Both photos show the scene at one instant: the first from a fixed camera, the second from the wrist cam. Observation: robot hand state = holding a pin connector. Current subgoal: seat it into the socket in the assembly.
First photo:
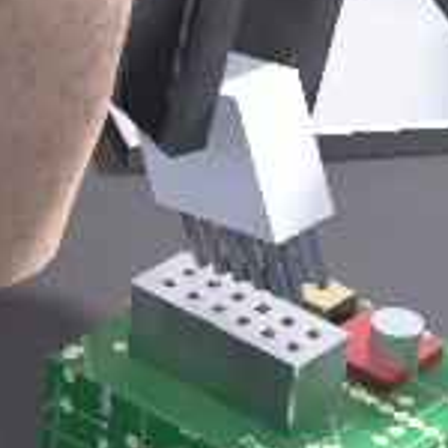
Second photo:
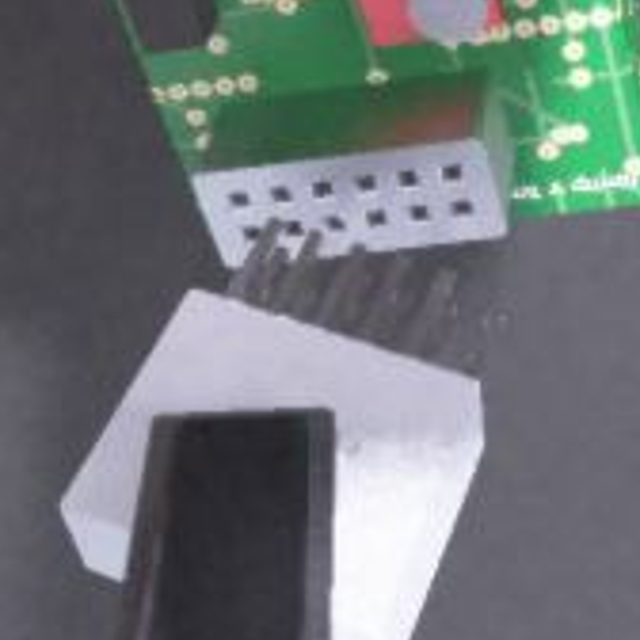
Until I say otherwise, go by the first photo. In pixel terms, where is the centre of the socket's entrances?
[239, 307]

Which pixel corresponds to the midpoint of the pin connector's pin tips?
[262, 277]

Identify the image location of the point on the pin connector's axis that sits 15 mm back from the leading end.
[228, 154]

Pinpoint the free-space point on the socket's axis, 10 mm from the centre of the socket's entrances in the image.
[247, 230]

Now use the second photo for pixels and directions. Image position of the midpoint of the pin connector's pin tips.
[384, 267]

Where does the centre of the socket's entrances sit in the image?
[349, 205]

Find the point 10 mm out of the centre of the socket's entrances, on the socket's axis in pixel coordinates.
[327, 298]

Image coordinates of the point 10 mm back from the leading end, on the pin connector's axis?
[327, 382]

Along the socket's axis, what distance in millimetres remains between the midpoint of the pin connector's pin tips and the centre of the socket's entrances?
6 mm

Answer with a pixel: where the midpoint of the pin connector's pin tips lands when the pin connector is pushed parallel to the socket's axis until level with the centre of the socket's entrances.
[394, 212]

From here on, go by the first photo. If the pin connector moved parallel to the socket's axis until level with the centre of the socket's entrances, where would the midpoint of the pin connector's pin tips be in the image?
[257, 324]

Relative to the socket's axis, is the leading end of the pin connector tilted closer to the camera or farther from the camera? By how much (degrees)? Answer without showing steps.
4.4 deg closer

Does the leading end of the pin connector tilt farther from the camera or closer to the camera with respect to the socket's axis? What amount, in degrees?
4.4 deg closer

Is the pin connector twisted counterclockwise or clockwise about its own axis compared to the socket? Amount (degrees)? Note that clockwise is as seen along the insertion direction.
13.3 deg clockwise

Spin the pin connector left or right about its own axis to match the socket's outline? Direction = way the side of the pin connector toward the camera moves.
Right

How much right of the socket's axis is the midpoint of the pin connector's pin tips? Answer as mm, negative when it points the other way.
2

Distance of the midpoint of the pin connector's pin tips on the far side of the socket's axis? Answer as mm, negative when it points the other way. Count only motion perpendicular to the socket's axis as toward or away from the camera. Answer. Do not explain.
-3

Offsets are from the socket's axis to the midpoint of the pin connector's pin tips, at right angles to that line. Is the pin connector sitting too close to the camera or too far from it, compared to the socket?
Too close

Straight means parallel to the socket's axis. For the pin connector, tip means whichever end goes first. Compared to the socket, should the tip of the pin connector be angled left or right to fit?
Left.

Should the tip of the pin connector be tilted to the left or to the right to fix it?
The tip should be tilted to the left.
